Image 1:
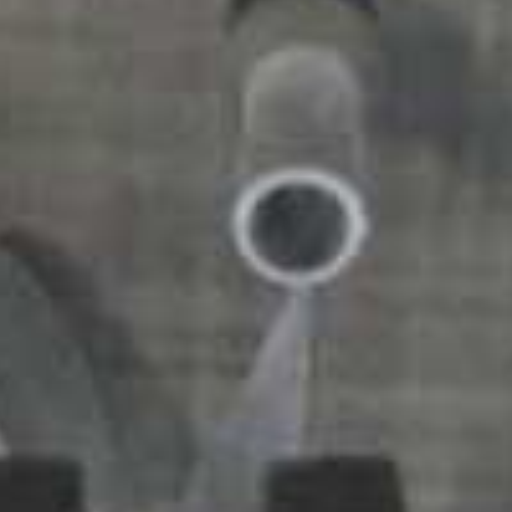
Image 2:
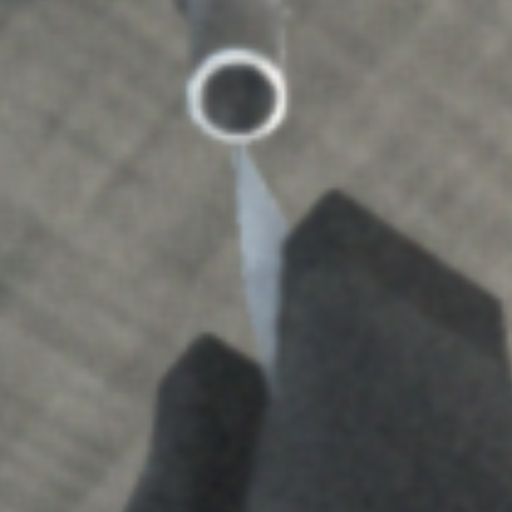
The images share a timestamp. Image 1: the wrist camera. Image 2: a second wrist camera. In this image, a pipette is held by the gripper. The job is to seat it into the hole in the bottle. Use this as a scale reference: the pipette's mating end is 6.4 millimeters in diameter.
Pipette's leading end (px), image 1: (304, 285)

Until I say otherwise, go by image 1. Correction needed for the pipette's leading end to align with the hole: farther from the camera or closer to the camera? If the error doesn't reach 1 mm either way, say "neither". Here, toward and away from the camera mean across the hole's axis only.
neither
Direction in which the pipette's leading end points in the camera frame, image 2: [-0.17, -0.41, 0.90]

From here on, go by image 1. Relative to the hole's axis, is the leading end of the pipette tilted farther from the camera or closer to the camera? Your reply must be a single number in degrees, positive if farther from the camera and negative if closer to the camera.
+2

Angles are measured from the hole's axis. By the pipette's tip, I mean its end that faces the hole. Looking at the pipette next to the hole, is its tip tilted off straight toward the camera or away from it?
Its tip is tilted off away from the camera.

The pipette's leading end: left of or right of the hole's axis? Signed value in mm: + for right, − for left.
+0.6

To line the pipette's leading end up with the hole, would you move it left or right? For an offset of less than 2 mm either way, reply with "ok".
ok
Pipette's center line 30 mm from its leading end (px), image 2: (275, 269)

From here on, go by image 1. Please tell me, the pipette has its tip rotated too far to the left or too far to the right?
Too far to the right.

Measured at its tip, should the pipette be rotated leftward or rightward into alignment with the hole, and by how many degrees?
Leftward, 6°
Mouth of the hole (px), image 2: (238, 98)
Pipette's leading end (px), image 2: (239, 149)
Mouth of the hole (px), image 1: (299, 228)
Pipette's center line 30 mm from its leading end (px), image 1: (253, 462)
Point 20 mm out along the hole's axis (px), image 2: (241, 175)
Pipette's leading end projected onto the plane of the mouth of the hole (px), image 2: (237, 104)
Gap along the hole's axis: 12.2 mm
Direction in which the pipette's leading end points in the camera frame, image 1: [0.18, -0.16, 0.97]
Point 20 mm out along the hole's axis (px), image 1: (296, 332)
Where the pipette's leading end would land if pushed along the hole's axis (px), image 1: (305, 225)

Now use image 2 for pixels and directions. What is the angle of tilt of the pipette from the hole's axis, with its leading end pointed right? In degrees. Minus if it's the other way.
-6

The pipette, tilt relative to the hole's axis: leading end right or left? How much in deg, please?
Left, 6°
